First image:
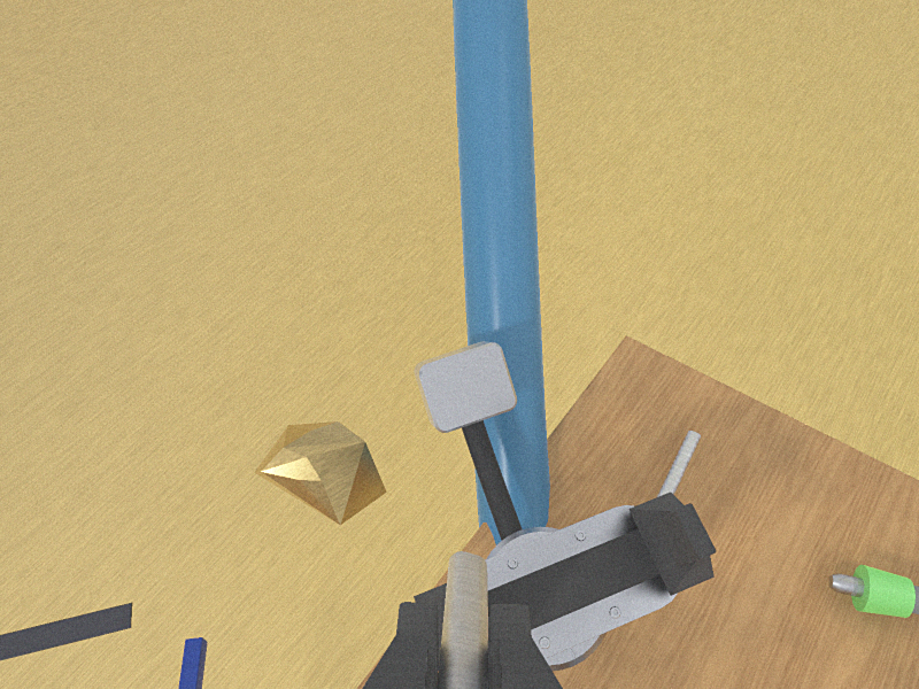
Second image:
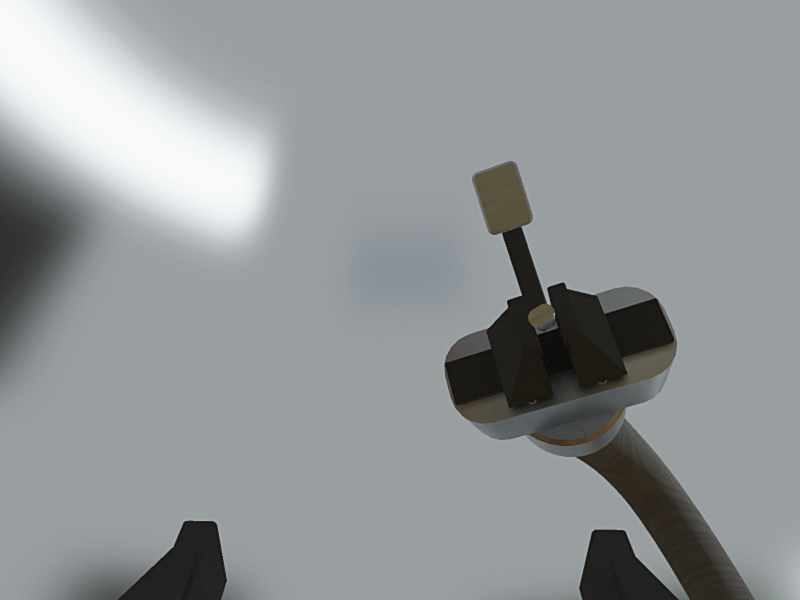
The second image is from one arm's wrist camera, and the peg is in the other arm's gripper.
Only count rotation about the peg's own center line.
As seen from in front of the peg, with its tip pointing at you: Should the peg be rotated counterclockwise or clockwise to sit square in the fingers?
Clockwise

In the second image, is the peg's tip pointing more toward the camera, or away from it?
Toward

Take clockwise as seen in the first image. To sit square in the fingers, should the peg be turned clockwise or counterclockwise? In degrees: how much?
Counterclockwise, 15°

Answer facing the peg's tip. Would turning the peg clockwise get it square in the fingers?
Yes

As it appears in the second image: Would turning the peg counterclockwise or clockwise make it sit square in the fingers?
Clockwise
